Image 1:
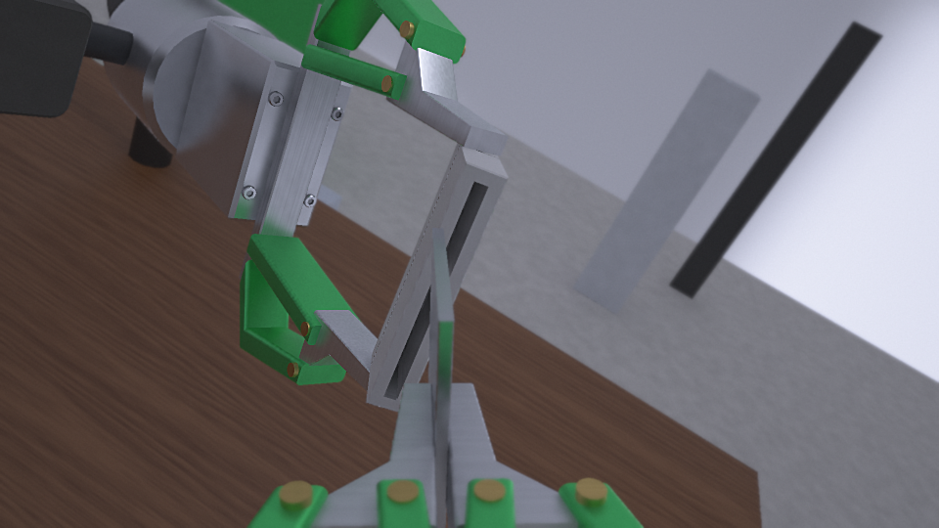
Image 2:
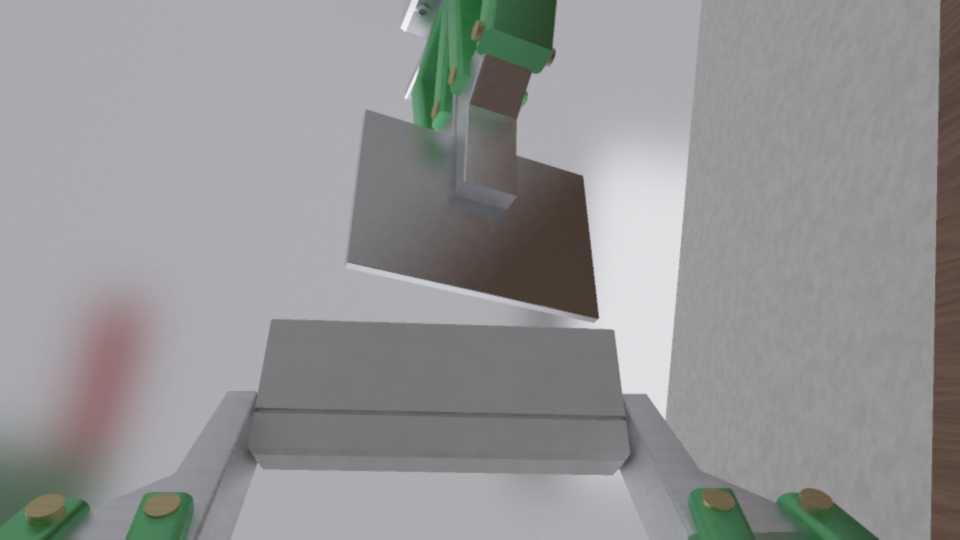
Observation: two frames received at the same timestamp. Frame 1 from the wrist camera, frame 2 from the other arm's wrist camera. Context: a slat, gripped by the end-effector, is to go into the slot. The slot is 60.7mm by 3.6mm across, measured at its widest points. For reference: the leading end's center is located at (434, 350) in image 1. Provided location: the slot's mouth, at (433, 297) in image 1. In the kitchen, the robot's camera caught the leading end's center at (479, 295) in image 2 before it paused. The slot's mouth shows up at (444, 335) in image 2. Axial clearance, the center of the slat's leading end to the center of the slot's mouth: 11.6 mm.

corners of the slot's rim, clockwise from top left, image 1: (474, 181), (488, 186), (396, 400), (383, 396)
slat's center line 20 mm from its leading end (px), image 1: (436, 398)
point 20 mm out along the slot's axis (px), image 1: (435, 337)
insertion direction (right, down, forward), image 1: [-0.07, -0.37, 0.92]
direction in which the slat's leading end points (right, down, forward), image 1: [-0.07, -0.37, 0.92]
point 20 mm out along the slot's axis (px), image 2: (447, 254)
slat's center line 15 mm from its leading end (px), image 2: (479, 239)
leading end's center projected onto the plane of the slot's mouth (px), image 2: (479, 342)
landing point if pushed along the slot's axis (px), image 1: (433, 326)

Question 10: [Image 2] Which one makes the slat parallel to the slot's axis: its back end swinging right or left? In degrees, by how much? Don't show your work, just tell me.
0.0°

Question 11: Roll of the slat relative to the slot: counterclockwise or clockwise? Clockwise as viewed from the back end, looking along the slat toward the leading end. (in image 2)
counterclockwise

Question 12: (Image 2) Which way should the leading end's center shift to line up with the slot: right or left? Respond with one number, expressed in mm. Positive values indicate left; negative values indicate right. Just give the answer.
7

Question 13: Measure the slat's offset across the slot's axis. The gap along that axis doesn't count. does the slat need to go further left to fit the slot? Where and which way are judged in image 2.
yes

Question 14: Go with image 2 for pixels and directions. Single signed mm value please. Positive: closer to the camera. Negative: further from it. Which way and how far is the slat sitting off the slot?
-3

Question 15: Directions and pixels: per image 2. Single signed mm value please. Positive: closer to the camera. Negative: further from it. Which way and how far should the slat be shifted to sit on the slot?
3
